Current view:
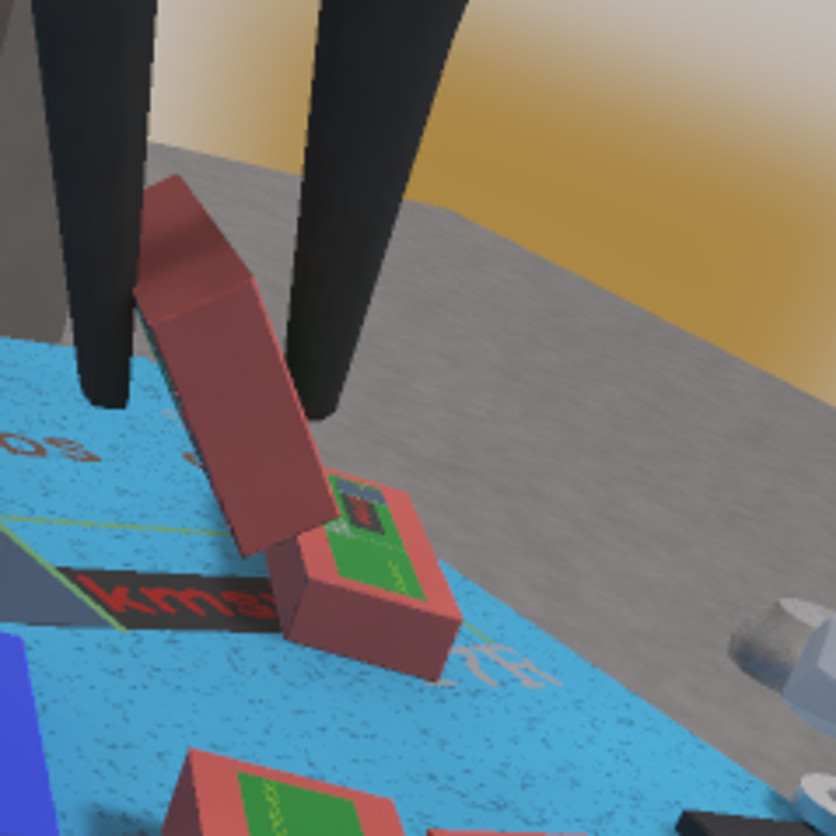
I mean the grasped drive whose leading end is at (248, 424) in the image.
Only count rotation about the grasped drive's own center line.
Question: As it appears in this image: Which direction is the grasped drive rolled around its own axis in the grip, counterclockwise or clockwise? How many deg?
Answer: Counterclockwise, 27 degrees

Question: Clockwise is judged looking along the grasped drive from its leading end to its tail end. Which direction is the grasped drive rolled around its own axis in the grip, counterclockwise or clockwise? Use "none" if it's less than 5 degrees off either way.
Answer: Counterclockwise

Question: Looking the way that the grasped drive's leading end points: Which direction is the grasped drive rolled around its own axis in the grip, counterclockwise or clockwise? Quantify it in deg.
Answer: Clockwise, 27 degrees
